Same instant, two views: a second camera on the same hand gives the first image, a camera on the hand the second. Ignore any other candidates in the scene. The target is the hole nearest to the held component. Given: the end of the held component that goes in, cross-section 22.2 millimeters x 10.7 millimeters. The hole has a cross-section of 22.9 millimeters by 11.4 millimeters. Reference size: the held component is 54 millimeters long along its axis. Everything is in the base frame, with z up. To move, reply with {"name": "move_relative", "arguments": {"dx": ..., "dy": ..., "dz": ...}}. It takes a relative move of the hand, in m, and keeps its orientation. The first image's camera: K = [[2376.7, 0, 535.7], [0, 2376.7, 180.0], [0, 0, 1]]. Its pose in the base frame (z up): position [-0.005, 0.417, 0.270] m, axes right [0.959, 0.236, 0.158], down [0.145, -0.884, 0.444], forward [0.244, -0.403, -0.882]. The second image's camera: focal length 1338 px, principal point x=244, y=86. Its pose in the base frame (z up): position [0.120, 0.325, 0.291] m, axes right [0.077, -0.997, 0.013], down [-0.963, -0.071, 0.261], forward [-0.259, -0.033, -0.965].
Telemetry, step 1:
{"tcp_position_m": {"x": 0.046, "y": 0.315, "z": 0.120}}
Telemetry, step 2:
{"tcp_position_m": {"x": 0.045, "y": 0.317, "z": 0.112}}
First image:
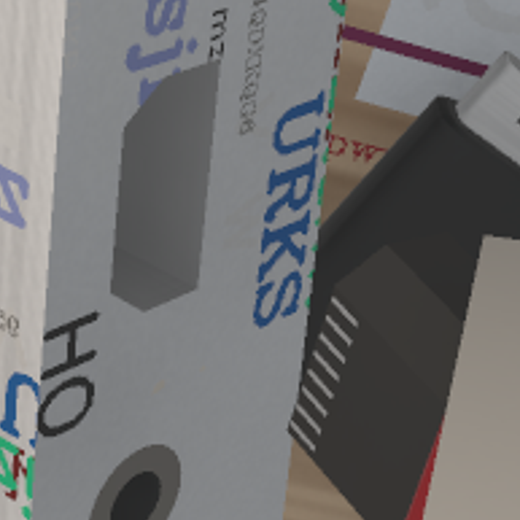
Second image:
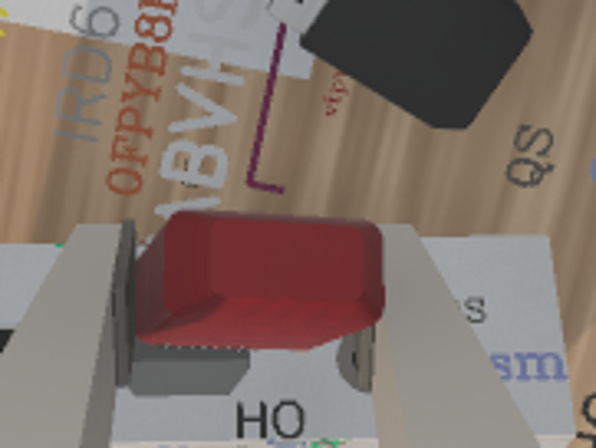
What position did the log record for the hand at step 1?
{"x": 0.046, "y": 0.315, "z": 0.120}
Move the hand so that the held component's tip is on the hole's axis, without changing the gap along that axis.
{"name": "move_relative", "arguments": {"dx": -0.001, "dy": 0.005, "dz": 0.000}}
